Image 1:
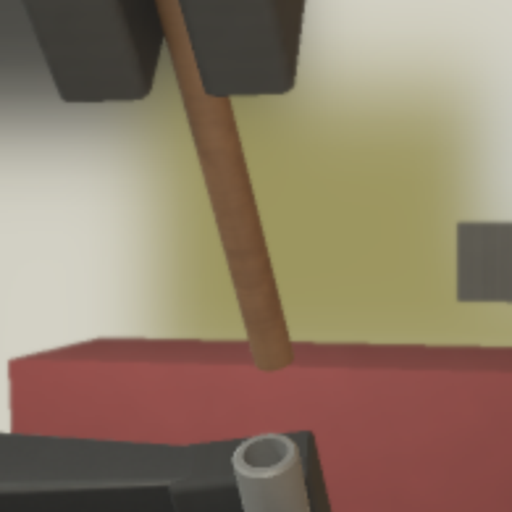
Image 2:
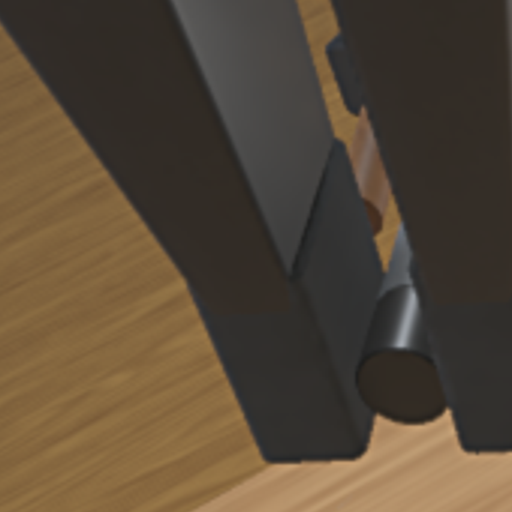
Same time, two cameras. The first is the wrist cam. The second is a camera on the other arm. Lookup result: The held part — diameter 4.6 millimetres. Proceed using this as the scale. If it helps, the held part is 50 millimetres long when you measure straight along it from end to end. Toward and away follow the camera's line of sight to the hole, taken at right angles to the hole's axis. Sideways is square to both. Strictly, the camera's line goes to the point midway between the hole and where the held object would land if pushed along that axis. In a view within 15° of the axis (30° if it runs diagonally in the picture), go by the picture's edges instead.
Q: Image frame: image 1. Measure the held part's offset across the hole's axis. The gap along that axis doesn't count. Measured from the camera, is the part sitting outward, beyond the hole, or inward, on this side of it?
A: Outward
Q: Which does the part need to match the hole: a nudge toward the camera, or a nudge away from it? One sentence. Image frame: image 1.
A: It needs a nudge toward the camera.
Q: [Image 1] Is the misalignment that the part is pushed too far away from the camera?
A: Yes
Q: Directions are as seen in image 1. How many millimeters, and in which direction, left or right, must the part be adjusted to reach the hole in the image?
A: 3.1 mm, left
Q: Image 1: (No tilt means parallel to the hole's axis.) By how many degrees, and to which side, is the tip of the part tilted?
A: 3° to the right
